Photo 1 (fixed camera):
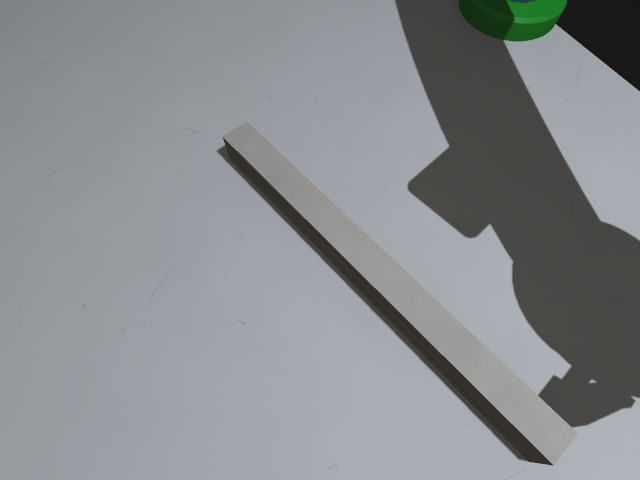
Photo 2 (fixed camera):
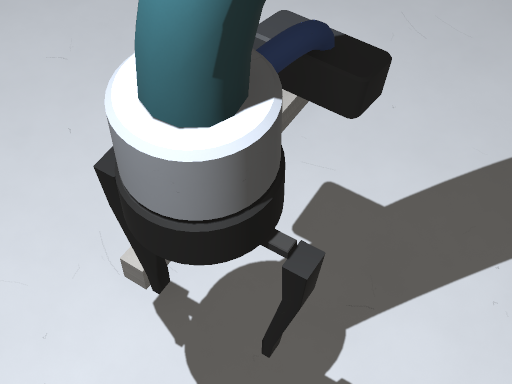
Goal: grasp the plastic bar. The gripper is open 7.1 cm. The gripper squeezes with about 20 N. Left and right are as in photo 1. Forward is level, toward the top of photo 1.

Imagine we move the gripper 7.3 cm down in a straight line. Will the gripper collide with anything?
No.
